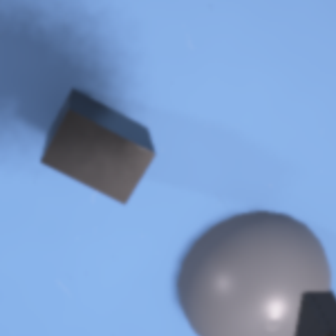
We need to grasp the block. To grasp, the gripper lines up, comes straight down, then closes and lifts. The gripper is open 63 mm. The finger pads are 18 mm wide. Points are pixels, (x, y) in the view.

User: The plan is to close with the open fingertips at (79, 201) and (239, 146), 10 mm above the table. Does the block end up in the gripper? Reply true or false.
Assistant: false
